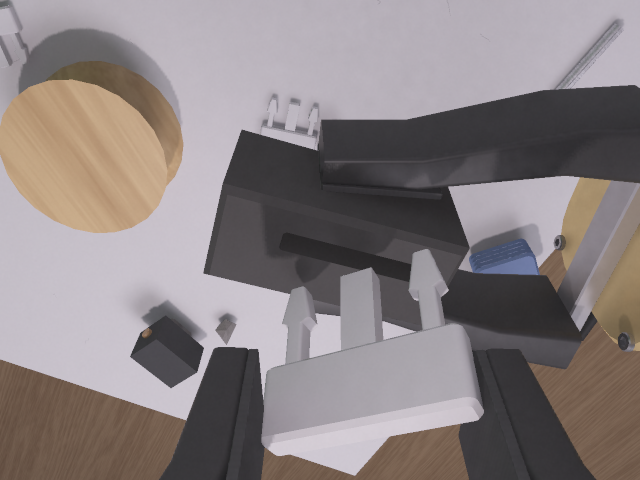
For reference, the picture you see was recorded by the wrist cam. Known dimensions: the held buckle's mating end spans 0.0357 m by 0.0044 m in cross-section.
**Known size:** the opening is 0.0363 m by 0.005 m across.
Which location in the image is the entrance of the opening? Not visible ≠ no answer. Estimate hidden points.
(359, 260)
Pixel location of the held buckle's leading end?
(360, 276)
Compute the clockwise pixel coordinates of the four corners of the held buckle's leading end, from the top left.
(290, 290), (428, 248), (435, 261), (299, 301)
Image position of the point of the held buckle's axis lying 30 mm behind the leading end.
(364, 406)
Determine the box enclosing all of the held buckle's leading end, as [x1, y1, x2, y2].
[290, 248, 435, 301]
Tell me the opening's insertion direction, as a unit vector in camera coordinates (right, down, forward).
[0.03, -0.57, 0.82]
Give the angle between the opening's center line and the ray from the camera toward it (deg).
38°
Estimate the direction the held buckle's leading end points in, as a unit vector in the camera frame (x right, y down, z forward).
[0.03, -0.71, 0.70]
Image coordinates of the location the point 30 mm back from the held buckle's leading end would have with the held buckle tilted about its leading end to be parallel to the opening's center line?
(367, 388)
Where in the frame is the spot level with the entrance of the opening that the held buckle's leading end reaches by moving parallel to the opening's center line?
(359, 260)
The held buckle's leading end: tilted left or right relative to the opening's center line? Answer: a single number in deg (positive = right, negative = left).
1
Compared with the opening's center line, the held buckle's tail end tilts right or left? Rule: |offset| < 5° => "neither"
neither
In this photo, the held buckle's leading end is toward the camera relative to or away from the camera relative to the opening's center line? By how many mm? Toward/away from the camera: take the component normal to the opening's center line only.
Away, 0.1 mm
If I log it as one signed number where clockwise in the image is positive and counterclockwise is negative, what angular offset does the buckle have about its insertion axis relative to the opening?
-43°
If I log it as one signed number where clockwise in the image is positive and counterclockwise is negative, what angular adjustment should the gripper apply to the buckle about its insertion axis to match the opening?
43°
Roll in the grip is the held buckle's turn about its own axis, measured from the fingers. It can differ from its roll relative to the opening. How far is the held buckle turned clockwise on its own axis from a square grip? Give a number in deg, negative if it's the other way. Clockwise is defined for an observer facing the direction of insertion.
-26
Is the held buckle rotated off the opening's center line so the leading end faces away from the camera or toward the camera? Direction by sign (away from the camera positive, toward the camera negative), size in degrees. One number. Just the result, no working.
-10
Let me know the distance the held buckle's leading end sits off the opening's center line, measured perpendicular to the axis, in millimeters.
0.2 mm
